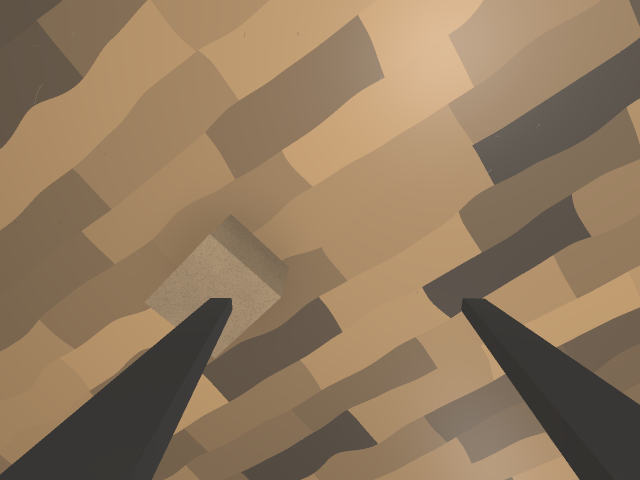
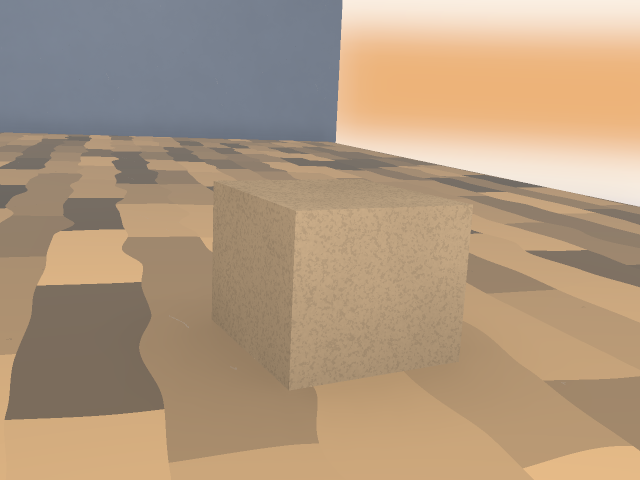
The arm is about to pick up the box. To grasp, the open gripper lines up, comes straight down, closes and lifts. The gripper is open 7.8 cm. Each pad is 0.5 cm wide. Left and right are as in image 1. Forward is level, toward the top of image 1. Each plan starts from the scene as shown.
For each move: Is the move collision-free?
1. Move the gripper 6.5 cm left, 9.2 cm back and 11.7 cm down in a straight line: No
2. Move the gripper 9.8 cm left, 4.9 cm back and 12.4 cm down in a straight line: No
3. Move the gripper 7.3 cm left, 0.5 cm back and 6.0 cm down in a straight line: Yes
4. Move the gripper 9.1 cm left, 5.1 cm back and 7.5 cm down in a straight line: Yes
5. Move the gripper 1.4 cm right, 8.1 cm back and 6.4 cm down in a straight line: Yes
